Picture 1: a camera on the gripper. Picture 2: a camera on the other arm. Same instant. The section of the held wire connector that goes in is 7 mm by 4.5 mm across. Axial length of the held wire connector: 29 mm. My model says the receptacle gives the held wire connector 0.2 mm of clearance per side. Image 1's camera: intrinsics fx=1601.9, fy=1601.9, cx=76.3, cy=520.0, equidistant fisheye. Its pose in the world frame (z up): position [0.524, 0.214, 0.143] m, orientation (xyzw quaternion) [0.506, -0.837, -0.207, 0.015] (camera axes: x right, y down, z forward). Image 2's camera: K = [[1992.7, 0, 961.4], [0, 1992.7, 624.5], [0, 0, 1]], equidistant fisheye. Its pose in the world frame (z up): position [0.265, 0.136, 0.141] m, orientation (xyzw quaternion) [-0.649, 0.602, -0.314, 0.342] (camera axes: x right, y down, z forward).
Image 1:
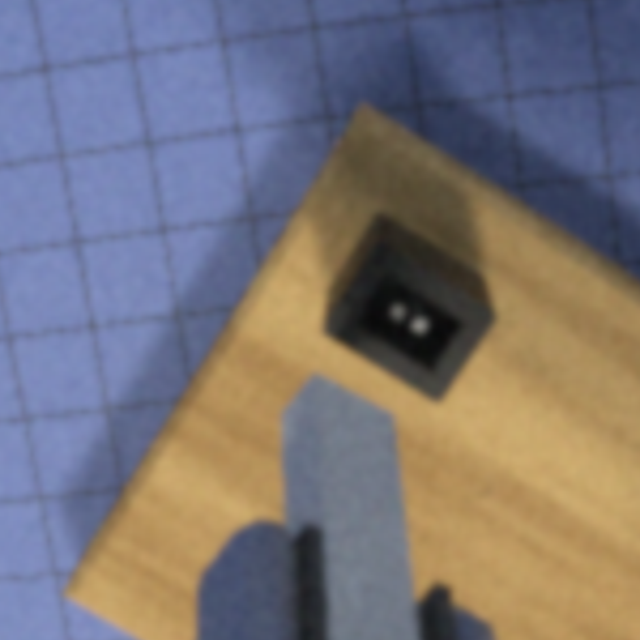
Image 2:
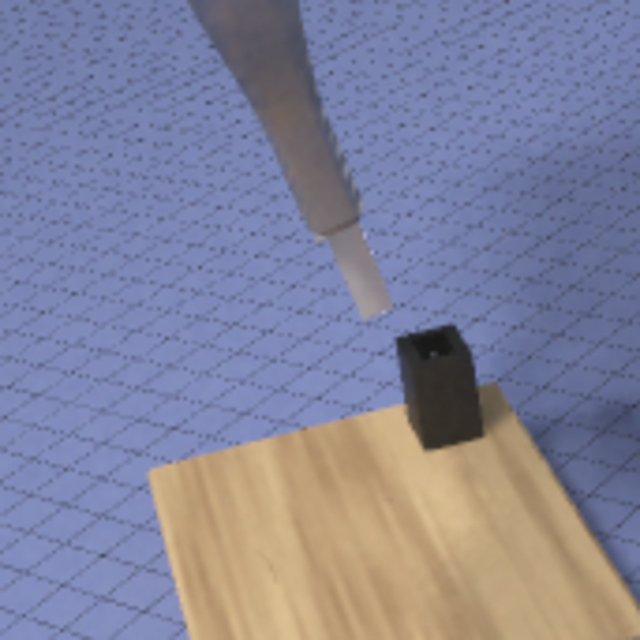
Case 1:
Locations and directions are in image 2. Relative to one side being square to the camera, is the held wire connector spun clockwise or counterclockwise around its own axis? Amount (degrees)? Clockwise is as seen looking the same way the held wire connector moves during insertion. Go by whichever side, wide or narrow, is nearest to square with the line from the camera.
Can't tell exactly from this view: probably between 9.0° clockwise and 25.0° counterclockwise. A closer look or another angle would help.
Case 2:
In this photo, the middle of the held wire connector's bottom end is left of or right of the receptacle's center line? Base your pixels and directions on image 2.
Left
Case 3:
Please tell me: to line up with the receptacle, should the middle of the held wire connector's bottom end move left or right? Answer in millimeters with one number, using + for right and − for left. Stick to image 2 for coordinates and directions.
7
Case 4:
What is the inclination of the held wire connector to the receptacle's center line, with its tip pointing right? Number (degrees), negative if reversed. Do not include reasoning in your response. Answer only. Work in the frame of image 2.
11.3
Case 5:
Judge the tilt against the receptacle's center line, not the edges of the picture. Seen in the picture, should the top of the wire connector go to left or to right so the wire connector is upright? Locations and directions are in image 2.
right
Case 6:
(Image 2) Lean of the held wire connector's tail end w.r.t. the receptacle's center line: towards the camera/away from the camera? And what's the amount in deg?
16.1° towards
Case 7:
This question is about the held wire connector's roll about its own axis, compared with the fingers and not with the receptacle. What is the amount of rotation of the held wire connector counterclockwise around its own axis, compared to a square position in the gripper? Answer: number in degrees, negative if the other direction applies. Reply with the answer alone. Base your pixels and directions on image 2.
-2.3
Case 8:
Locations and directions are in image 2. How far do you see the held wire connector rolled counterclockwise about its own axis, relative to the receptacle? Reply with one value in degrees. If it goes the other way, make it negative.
-2.3
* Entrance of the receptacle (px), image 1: (409, 323)
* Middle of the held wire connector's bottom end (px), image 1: (337, 411)
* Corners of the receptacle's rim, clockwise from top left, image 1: (385, 272), (465, 322), (432, 373), (352, 324)
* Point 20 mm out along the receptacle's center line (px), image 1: (412, 398)
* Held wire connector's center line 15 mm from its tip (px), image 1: (346, 545)
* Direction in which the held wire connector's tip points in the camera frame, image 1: [0.08, -0.65, 0.76]
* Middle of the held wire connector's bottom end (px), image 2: (373, 300)
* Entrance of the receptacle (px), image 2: (433, 346)
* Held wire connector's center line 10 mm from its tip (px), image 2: (350, 246)
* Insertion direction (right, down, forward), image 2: [0.00, 0.82, 0.57]
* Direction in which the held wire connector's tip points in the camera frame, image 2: [0.11, 0.59, 0.80]
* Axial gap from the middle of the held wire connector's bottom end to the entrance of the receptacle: 8 mm
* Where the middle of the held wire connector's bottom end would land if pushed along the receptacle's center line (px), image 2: (381, 351)
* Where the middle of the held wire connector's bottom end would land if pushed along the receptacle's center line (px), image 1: (340, 381)
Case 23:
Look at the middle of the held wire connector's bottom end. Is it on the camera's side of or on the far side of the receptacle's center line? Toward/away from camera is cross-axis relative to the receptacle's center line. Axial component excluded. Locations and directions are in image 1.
Far side
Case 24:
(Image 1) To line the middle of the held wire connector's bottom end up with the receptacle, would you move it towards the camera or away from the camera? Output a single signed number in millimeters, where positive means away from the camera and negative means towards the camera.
-5
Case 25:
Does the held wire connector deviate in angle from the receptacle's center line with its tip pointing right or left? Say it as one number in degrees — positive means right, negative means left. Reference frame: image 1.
-4.9
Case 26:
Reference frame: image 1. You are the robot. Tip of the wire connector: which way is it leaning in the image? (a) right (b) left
b
